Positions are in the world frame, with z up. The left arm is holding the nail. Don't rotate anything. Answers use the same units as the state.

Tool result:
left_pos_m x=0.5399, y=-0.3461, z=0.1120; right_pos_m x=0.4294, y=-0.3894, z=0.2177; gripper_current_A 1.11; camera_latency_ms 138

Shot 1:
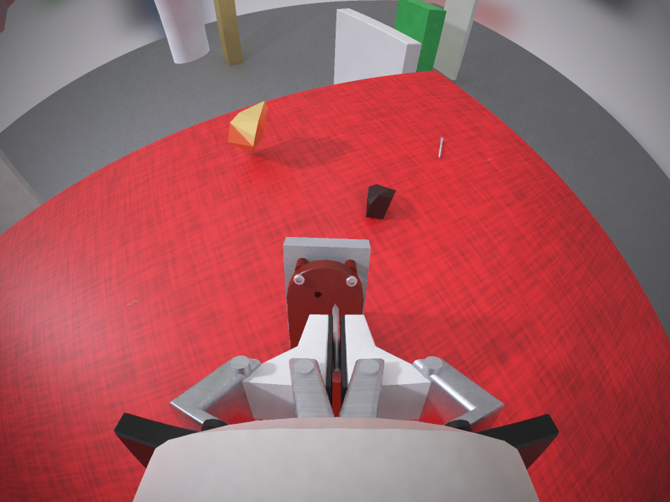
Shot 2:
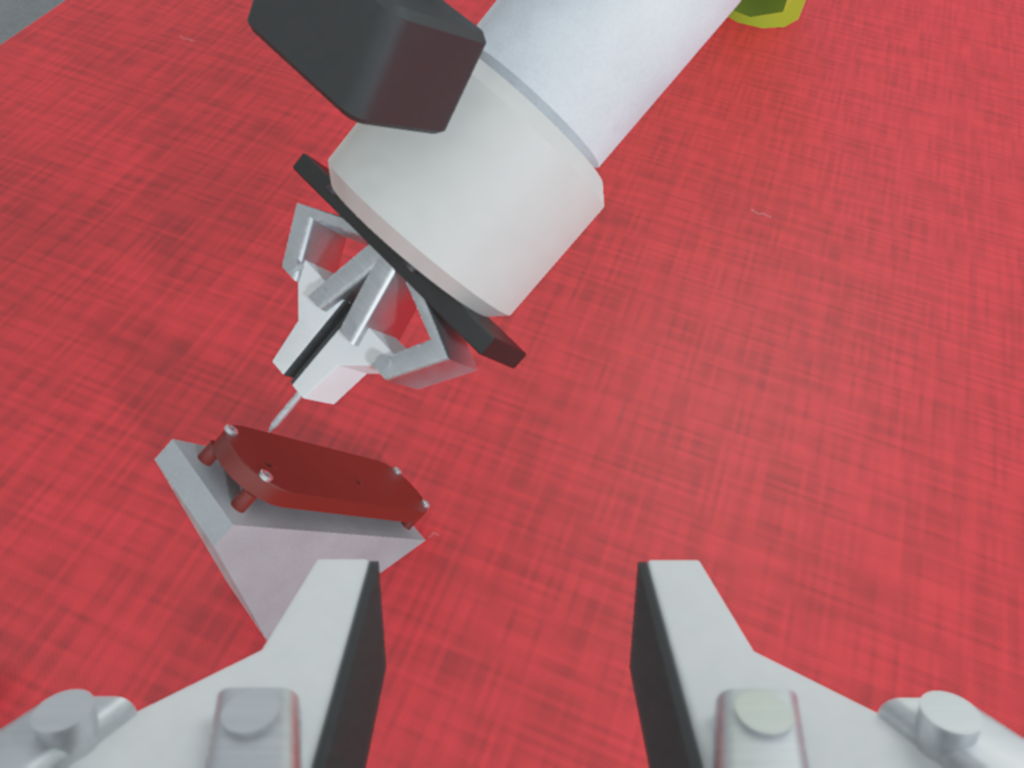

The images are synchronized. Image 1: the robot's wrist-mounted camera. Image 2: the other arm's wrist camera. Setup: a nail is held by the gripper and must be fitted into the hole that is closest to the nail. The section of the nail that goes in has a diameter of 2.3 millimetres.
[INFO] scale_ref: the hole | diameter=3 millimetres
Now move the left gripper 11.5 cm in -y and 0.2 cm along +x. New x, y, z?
x=0.5419, y=-0.4611, z=0.1120
